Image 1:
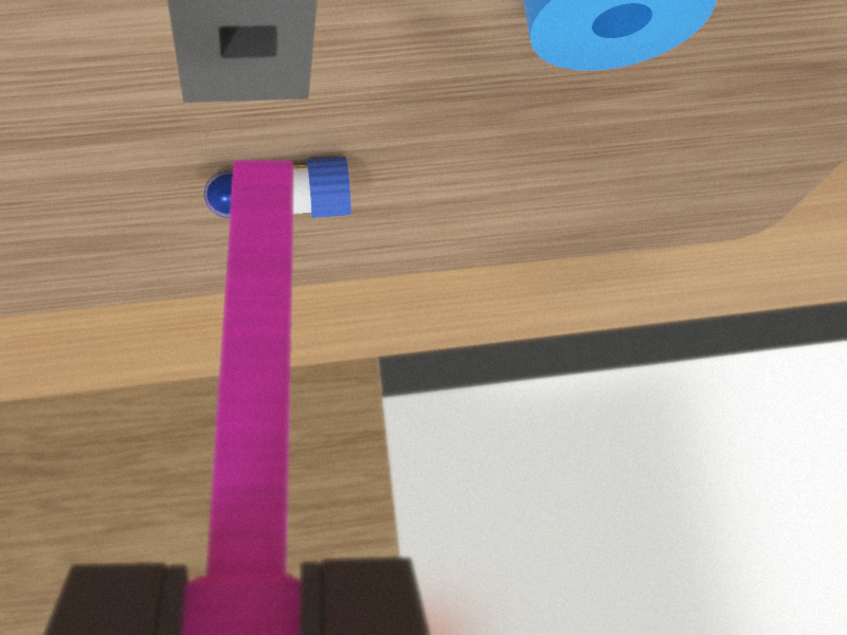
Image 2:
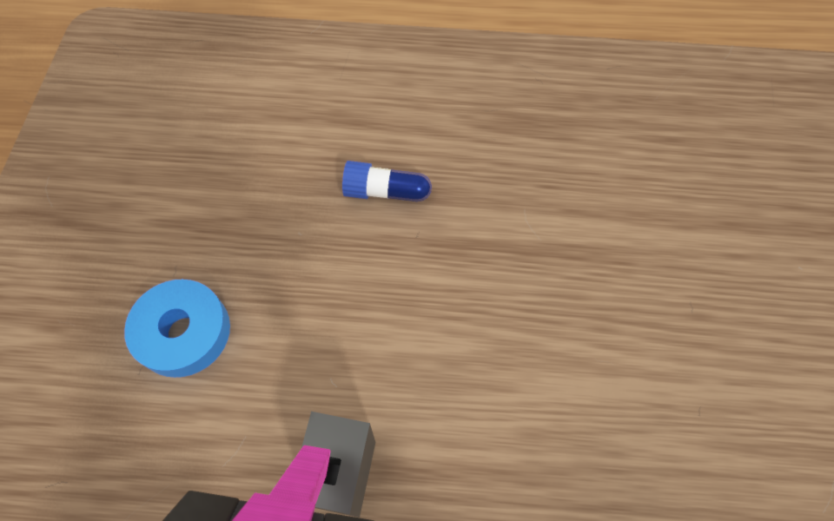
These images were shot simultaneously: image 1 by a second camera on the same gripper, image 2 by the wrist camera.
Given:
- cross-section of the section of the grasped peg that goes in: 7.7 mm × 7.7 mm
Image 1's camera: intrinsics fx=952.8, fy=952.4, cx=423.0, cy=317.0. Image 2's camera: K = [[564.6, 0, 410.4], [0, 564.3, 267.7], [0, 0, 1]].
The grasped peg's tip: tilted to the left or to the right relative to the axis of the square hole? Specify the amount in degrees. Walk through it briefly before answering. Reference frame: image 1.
Tip at (264, 180)
50 mm back along its center line: (249, 542)
If it were straight, that would be at (297, 565)
The difference has a component of 43.3 px to the left
At about 9.11 px/mm, that's 43.3 / 9.11 = 4.8 mm
Its back end leans asin(4.8 / 50) = 6° that way, so its tip points to the right
Final answer: right, 6°

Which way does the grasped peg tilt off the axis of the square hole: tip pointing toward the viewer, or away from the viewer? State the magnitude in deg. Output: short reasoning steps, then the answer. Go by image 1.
If it were straight, the grasped peg would be seen about 65° from end-on
It's seen about 48° from end-on
Its back end leans 65 - 48 = 17° toward the viewer, so its tip points away from the viewer
Final answer: away, 17°

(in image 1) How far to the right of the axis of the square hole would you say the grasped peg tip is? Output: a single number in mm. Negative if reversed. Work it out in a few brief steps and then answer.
Tip at (264, 180), square hole at (248, 42)
Gap along the axis ≈ 21.0 mm
Pushed straight in, it lands at (252, 42)
Its miss has a component of 4.4 px to the right
Scale that way ≈ 7.29 px/mm
Offset = 4.4 / 7.29 = 0.6 mm
Final answer: +0.6

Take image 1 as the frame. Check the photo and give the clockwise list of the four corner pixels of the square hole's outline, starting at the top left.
(218, 26), (277, 25), (276, 57), (220, 58)

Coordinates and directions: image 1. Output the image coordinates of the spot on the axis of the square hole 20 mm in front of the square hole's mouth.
(259, 173)

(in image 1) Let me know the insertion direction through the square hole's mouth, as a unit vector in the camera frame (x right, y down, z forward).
[-0.12, -0.95, 0.27]

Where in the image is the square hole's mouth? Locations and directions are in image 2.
(325, 469)

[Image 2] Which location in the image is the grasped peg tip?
(314, 461)

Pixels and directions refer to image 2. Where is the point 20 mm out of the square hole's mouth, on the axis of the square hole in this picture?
(316, 462)

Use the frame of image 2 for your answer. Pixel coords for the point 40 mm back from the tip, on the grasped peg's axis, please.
(292, 503)

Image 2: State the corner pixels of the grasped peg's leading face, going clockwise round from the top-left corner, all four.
(303, 444), (330, 449), (325, 478), (297, 473)

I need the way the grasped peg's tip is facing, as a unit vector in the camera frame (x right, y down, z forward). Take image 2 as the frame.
[-0.06, 0.13, 0.99]

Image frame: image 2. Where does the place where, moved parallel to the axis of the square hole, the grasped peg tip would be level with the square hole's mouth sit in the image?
(324, 469)
